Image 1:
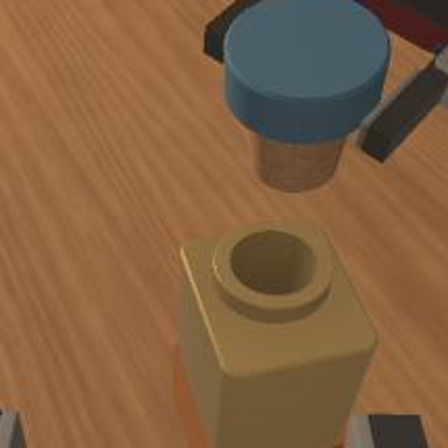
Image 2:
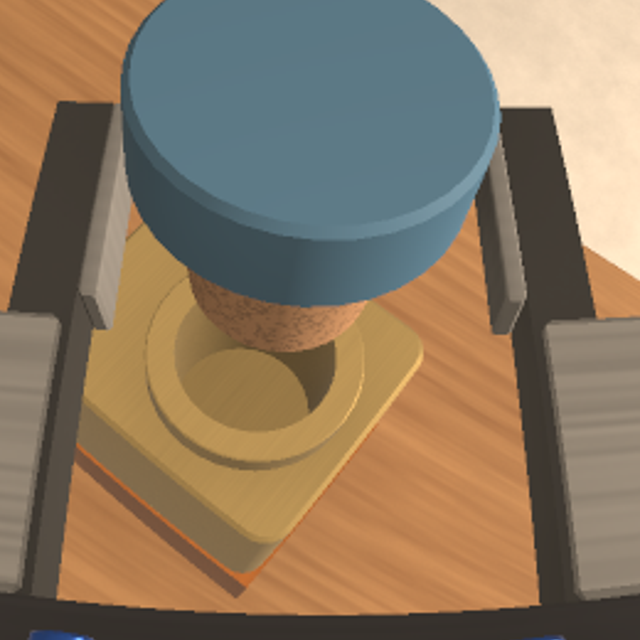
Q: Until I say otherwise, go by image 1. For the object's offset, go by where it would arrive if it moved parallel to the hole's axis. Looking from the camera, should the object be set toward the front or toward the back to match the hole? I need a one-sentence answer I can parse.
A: It should be set toward the front.
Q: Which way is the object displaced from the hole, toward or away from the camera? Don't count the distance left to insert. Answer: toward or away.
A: away
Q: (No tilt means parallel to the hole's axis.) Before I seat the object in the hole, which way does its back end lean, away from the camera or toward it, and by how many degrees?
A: Toward the camera, by 6 degrees.
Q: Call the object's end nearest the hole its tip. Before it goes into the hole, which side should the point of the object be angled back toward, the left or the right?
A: It should be angled back toward the left.
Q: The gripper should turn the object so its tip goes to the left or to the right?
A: So the tip goes to the left.
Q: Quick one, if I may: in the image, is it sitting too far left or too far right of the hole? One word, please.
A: right
